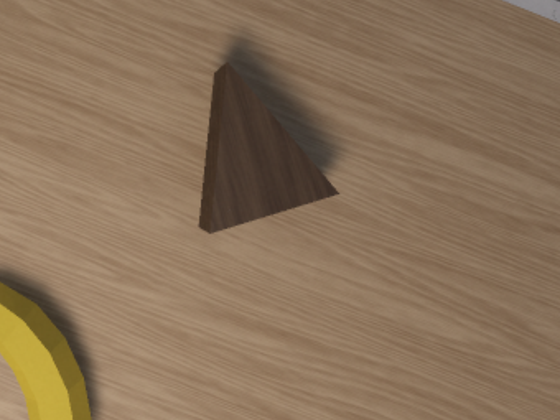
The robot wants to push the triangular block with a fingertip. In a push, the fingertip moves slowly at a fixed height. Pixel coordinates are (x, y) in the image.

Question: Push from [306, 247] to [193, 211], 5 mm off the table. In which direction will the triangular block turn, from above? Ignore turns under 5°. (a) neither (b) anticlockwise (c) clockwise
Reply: c

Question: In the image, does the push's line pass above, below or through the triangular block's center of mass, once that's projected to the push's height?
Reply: Below it

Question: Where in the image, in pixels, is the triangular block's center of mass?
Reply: [250, 163]

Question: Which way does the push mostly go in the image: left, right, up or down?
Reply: left
